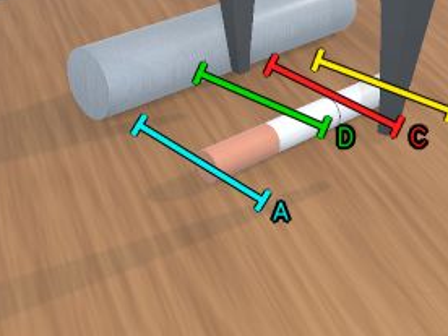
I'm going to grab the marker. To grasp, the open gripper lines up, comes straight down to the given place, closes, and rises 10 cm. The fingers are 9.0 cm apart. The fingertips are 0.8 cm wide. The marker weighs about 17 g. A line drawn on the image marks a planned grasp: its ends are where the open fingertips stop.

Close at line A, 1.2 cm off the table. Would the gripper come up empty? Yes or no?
Yes
